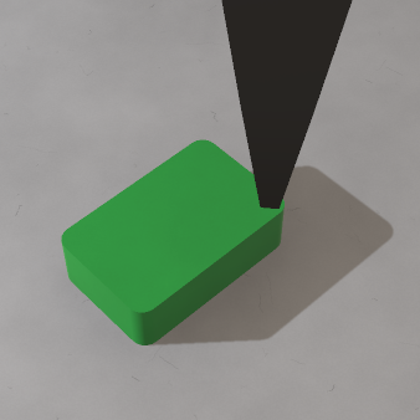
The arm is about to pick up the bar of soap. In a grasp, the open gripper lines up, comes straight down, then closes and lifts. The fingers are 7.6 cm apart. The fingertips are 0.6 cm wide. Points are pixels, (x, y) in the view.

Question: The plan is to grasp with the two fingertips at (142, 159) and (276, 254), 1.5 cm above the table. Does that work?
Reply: Yes
